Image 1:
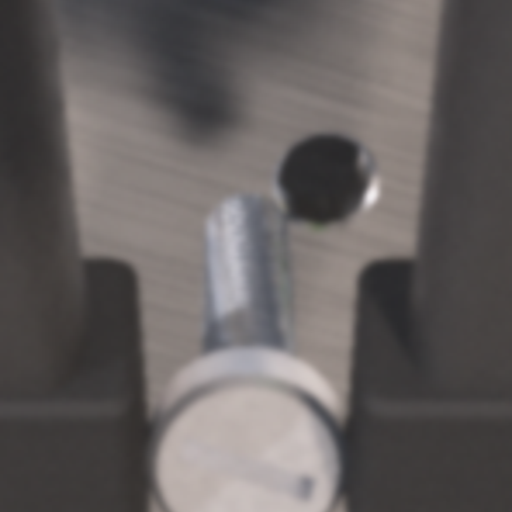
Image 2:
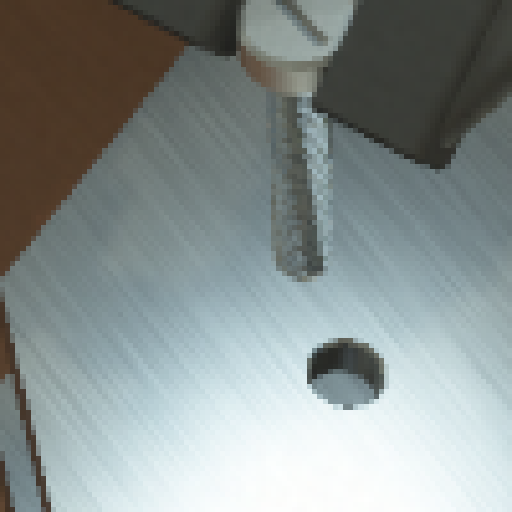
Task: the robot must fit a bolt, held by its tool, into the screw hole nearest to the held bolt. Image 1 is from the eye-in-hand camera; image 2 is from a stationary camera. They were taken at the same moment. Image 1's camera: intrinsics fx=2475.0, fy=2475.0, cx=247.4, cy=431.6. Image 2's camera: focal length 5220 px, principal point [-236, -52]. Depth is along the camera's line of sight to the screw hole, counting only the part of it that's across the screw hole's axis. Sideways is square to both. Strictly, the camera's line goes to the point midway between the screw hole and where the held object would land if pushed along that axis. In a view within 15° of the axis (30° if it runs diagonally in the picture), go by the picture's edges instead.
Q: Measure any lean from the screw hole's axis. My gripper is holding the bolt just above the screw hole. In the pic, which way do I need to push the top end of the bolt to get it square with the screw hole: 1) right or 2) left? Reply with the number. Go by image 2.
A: 1
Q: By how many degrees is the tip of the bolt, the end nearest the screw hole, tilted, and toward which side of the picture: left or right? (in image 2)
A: 7° to the right
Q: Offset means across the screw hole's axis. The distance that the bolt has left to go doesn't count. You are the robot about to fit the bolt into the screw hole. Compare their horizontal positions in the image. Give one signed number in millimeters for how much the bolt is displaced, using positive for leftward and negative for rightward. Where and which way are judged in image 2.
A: +5.1 mm
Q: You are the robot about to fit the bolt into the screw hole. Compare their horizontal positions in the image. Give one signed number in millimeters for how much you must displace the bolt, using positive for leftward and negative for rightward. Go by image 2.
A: -5.1 mm
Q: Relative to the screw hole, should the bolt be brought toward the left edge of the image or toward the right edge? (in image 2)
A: It should be brought toward the right edge.
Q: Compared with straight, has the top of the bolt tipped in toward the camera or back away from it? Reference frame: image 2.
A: It has tipped 4 degrees back away from the camera.
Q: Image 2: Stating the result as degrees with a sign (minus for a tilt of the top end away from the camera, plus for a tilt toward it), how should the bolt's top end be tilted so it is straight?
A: +4°
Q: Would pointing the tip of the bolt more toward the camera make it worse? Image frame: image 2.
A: Yes
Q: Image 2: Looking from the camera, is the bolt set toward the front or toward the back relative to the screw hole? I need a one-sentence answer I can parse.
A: It is set toward the back.
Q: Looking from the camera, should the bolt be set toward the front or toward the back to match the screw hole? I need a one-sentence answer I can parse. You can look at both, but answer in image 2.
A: It should be set toward the front.
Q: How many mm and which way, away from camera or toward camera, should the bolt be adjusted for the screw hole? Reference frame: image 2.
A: 3.7 mm toward the camera.
